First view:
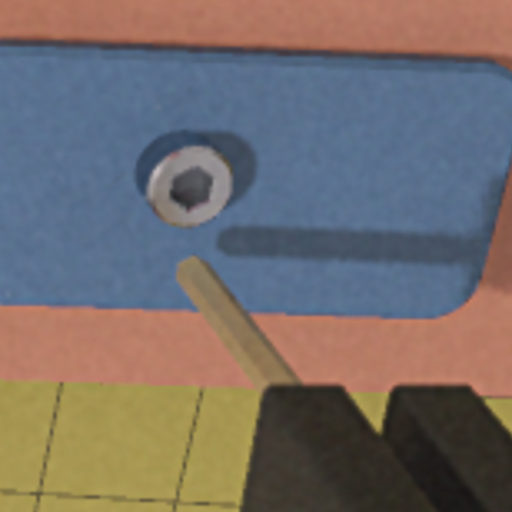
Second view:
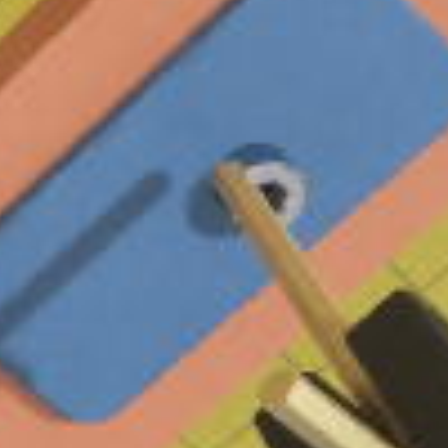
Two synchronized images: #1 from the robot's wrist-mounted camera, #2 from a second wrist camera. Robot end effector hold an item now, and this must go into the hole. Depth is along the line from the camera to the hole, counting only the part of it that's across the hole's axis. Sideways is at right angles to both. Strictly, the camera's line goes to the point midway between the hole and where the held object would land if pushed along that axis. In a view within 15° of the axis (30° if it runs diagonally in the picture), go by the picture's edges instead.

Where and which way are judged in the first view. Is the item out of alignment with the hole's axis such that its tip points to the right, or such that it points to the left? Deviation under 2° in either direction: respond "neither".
neither
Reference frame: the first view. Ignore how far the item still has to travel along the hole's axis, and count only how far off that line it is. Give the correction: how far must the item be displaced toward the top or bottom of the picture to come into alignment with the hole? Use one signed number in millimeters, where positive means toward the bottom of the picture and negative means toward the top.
-6.9 mm
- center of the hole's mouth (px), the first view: (192, 189)
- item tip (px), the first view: (191, 270)
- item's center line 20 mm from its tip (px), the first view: (265, 368)
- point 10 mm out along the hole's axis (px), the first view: (226, 230)
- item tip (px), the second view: (227, 173)
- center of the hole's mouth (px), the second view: (267, 201)
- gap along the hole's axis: 0.0026 m
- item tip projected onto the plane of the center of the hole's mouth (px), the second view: (218, 161)
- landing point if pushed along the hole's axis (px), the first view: (183, 258)
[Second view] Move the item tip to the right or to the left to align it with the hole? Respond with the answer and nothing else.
right
